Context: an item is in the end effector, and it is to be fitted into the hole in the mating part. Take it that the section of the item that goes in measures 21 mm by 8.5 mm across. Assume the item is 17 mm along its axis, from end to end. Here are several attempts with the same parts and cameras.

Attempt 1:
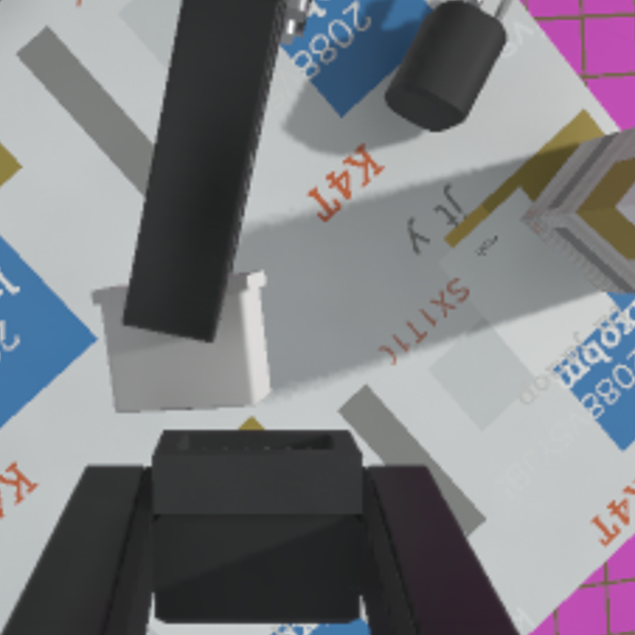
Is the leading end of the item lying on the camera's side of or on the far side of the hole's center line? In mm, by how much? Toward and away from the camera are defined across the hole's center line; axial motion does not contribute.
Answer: far side, 0.8 mm
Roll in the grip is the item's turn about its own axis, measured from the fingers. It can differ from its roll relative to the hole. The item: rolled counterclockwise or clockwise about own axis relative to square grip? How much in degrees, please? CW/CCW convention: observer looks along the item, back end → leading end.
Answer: clockwise, 16°
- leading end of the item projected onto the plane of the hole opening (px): [193, 440]
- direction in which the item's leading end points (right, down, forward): [0.11, 0.99, 0.12]

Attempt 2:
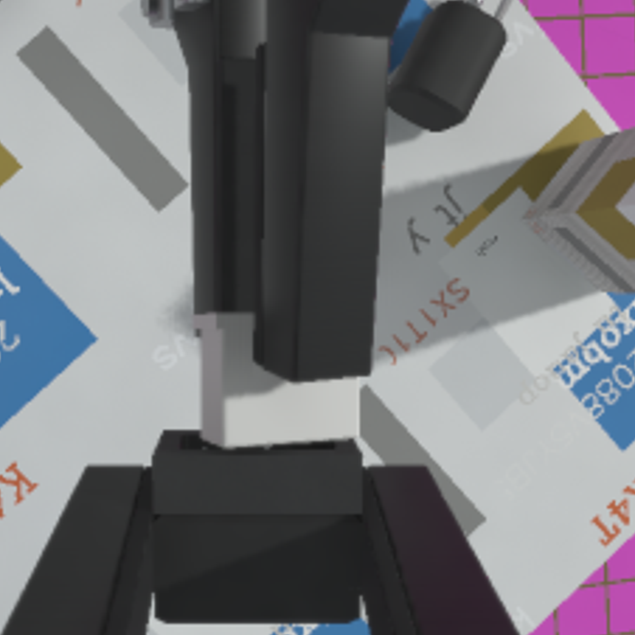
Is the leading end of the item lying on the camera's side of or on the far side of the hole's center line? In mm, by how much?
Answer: camera's side, 1.7 mm
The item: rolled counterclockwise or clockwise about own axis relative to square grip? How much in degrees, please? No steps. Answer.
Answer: 0°
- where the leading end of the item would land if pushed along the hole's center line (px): [280, 444]
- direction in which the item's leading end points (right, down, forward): [0.01, 1.00, 0.03]

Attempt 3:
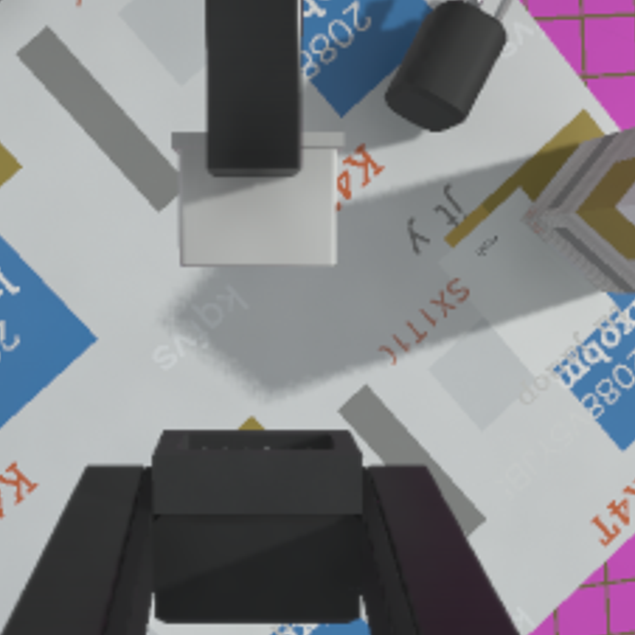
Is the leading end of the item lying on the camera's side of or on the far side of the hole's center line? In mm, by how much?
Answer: 0.0 mm
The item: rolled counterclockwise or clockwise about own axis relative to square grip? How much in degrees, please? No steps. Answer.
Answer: 0°
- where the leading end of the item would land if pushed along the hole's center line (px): [256, 441]
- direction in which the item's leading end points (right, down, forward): [0.00, 0.99, 0.11]

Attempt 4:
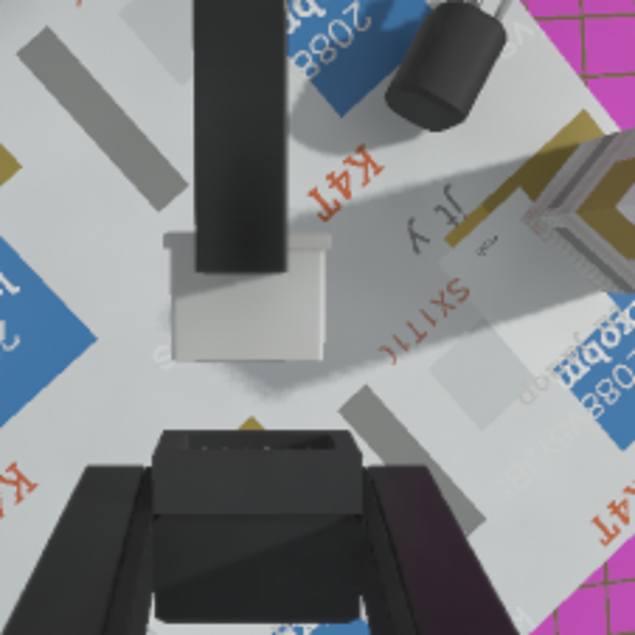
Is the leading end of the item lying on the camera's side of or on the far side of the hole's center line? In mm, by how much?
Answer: far side, 1.9 mm
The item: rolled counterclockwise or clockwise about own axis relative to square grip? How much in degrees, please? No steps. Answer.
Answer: 0°
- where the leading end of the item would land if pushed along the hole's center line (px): [247, 438]
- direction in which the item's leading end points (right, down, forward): [0.00, 0.99, 0.16]

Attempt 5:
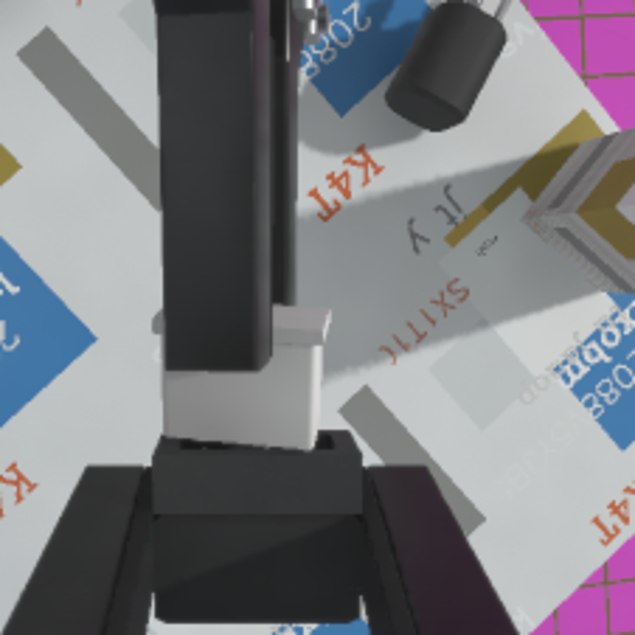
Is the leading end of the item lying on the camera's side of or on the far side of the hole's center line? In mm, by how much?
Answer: camera's side, 0.4 mm
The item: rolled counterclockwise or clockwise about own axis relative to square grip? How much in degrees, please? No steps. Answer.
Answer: 0°
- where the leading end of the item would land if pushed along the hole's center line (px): [242, 442]
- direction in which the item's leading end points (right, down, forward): [0.00, 0.94, 0.35]

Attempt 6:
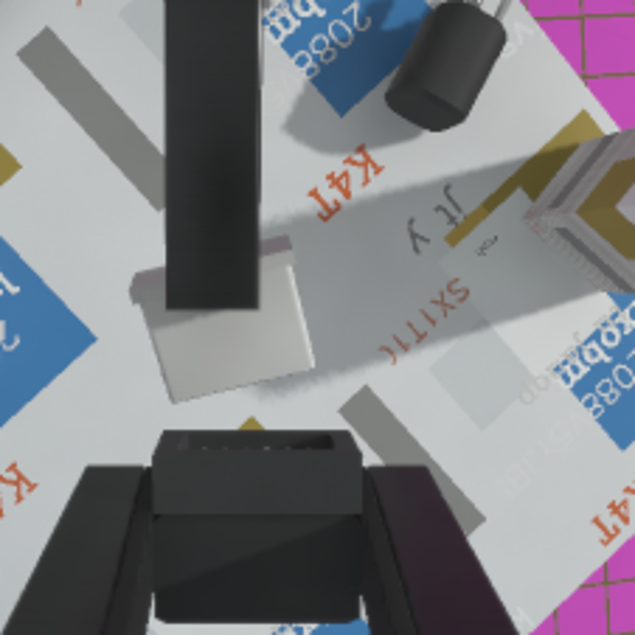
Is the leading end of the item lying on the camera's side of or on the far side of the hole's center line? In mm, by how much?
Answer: far side, 2.9 mm
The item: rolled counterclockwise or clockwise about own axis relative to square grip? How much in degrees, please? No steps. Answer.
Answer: clockwise, 2°
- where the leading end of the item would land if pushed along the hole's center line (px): [242, 436]
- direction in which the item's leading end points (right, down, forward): [0.25, 0.91, 0.33]

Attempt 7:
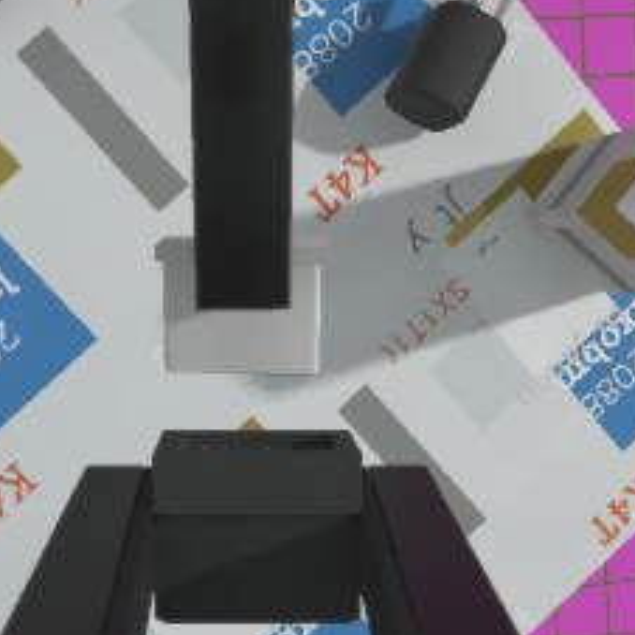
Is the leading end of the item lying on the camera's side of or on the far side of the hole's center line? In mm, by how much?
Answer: far side, 0.1 mm
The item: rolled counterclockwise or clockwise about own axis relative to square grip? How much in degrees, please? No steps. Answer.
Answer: clockwise, 7°
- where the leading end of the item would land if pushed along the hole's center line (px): [243, 441]
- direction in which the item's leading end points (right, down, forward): [0.00, 0.97, 0.26]

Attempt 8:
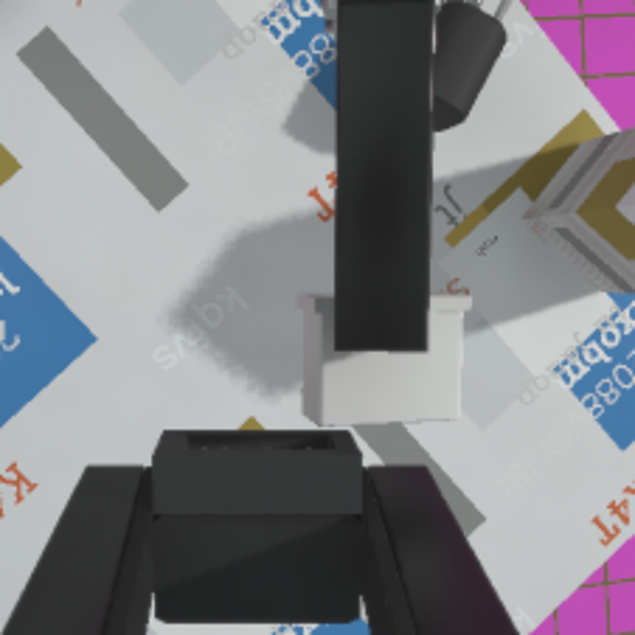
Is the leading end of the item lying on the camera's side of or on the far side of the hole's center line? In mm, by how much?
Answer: far side, 2.6 mm
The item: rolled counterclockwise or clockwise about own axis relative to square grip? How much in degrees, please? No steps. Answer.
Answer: counterclockwise, 20°
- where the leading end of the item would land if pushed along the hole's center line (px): [380, 439]
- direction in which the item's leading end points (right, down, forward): [0.00, 0.99, 0.11]
